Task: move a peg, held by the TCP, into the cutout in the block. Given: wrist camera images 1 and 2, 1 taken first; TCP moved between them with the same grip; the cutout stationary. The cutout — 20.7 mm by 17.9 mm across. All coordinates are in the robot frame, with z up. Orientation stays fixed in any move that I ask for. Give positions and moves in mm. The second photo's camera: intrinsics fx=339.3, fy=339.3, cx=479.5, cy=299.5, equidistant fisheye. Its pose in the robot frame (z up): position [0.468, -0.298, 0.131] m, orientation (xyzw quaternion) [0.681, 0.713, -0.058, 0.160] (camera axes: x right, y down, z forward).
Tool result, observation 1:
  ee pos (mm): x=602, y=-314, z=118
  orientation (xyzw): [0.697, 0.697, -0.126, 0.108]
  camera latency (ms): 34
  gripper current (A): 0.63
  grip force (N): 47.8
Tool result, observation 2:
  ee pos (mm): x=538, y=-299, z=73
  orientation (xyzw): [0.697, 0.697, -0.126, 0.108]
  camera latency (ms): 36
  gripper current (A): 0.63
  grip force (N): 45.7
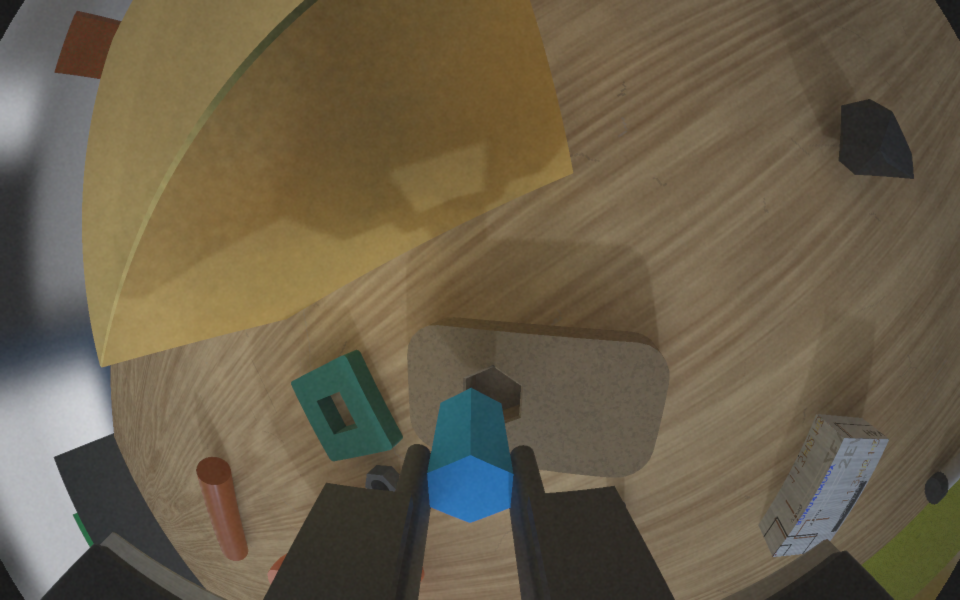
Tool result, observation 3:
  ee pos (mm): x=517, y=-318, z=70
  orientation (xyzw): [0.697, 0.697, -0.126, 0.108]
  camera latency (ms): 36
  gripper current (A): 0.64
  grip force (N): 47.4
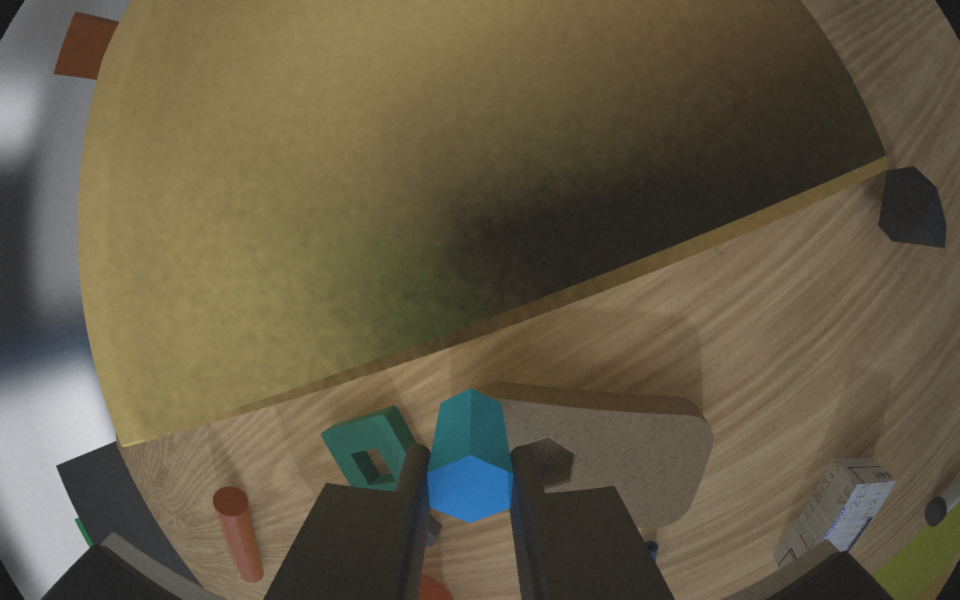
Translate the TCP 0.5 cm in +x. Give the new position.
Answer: x=522, y=-318, z=70
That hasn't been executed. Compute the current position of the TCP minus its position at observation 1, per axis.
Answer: x=-85, y=-4, z=-48
